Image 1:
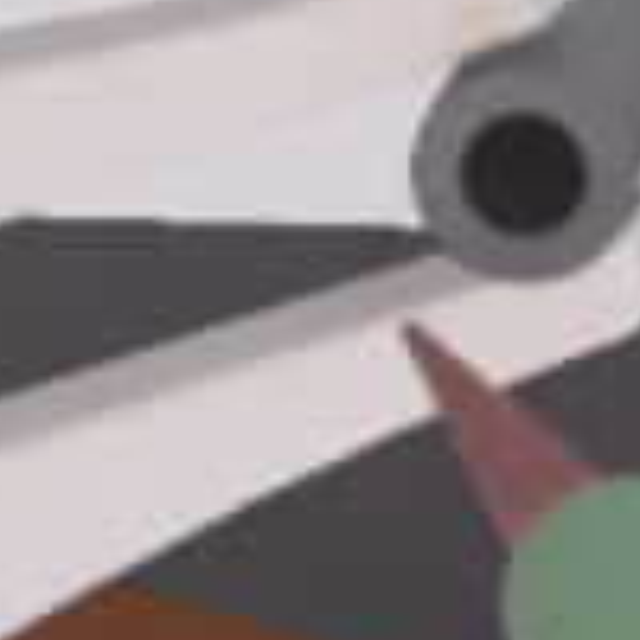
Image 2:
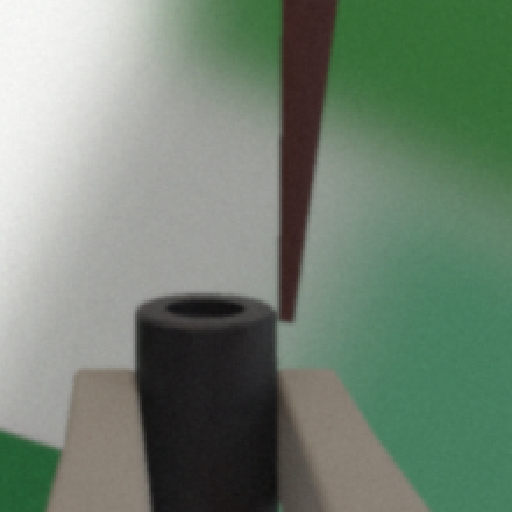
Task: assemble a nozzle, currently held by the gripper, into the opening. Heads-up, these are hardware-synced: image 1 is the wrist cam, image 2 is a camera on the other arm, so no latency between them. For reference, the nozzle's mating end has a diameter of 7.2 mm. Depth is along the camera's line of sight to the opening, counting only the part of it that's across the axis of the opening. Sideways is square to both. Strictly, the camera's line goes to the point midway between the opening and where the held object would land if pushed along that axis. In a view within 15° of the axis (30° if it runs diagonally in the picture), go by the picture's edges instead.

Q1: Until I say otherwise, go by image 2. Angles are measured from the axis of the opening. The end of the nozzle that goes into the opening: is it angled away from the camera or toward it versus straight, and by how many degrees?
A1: Toward the camera, 20°
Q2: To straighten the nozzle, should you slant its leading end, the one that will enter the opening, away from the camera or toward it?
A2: away
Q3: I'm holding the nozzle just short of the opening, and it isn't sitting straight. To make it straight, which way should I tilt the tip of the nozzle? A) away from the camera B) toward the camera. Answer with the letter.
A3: A
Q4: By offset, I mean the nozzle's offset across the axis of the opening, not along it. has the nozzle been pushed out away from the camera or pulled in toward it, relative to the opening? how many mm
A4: pulled in toward the camera, 9 mm
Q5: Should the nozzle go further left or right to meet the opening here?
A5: left
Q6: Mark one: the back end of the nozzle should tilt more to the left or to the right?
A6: left
